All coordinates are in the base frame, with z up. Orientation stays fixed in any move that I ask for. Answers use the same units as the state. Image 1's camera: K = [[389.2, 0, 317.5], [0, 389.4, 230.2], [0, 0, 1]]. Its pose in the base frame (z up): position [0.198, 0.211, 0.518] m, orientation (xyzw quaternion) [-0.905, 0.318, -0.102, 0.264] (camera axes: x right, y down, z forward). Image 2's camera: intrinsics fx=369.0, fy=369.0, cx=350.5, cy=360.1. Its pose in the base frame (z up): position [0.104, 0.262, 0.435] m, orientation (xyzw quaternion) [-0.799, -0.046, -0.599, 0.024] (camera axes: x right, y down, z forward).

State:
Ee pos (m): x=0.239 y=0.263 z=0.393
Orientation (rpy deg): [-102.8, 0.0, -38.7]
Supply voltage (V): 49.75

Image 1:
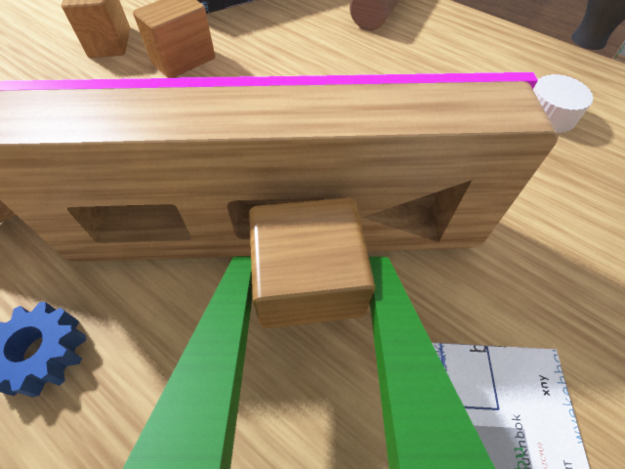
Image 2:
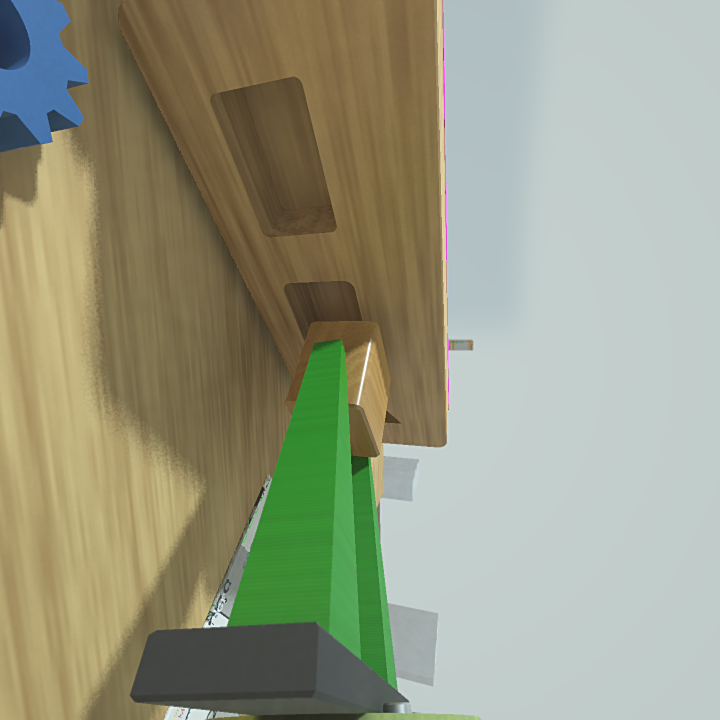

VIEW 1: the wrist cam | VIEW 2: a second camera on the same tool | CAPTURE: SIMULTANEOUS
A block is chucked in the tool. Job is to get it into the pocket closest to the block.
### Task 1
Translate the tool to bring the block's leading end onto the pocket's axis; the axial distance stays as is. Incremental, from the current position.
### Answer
x=-0.008 y=0.006 z=-0.010
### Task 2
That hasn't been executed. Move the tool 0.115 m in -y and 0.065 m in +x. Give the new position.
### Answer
x=0.304 y=0.148 z=0.393
